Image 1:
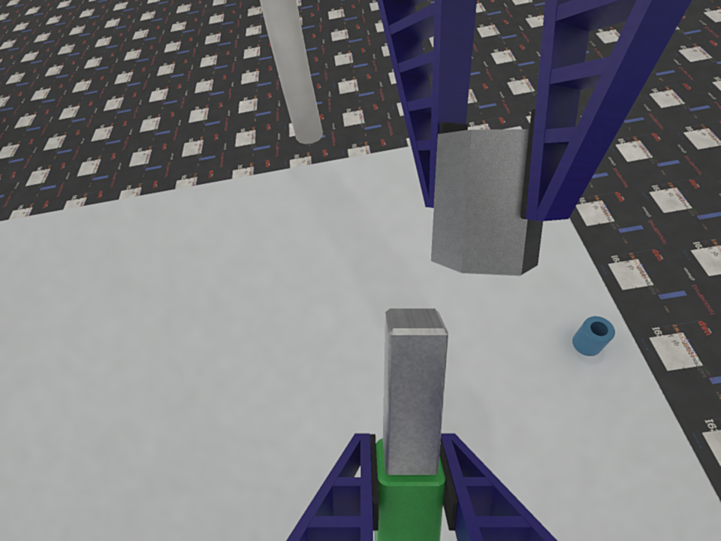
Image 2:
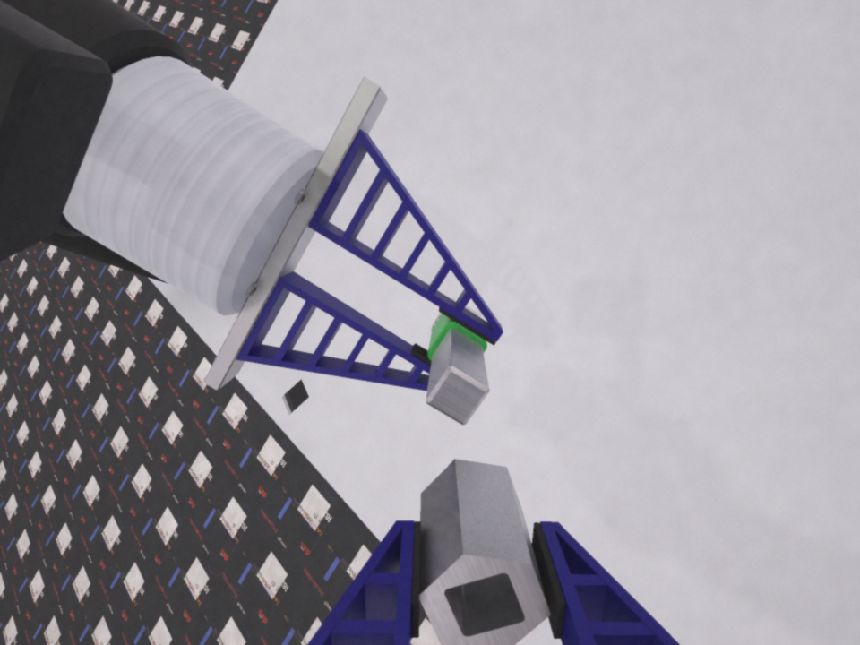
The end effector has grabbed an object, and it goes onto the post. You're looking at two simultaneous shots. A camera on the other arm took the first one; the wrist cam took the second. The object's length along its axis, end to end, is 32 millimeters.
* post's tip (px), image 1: [415, 317]
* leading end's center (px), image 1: [483, 264]
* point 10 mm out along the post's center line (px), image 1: [417, 275]
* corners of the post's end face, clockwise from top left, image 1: [389, 308], [435, 308], [444, 328], [393, 328]
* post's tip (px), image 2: [457, 397]
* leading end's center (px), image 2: [471, 500]
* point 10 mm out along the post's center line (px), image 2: [457, 414]
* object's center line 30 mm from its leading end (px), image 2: [484, 598]
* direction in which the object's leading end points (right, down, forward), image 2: [0.00, -0.30, 0.95]
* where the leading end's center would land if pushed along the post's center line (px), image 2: [470, 483]
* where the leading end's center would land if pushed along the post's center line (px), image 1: [480, 291]
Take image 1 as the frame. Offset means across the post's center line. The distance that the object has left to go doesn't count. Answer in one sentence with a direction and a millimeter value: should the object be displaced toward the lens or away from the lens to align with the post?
It should be displaced 21 mm toward the lens.
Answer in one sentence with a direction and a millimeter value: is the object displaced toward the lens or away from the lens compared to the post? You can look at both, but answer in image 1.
It is displaced 21 mm away from the lens.
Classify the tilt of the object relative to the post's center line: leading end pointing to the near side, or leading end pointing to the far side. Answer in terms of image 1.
near side
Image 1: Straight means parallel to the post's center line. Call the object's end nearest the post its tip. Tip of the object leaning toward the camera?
Yes
